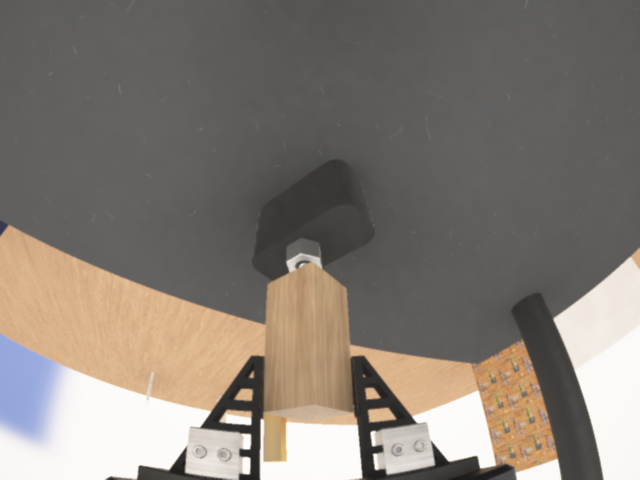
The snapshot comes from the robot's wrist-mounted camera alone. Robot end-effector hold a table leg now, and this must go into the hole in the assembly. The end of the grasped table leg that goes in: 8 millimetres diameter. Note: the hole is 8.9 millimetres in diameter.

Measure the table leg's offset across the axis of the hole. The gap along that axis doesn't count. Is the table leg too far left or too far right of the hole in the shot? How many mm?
Right, 1.3 mm

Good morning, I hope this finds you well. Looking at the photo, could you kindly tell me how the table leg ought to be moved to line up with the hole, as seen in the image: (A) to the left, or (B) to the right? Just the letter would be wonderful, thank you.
A

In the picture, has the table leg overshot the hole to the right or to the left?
It has overshot to the right.

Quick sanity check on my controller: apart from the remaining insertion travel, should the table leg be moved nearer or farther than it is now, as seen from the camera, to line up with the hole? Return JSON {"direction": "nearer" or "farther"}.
{"direction": "farther"}

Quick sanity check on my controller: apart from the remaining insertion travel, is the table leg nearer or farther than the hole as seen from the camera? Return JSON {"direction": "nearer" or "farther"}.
{"direction": "nearer"}
